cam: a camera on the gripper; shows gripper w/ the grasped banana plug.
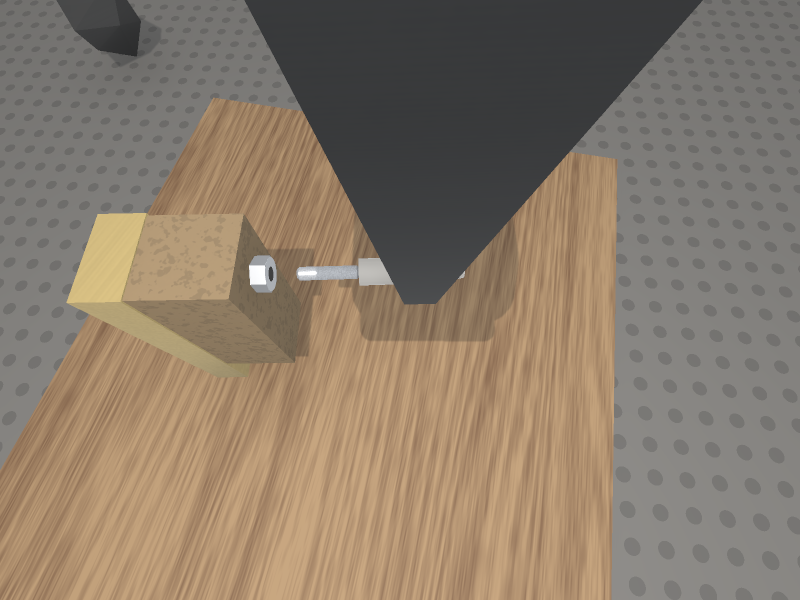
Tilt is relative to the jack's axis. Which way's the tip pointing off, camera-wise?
Toward the camera.

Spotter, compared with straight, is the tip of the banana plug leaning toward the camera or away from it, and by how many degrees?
Toward the camera, 4.4°

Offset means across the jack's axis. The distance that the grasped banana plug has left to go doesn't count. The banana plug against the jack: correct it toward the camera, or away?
toward the camera

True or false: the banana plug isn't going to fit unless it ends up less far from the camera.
True
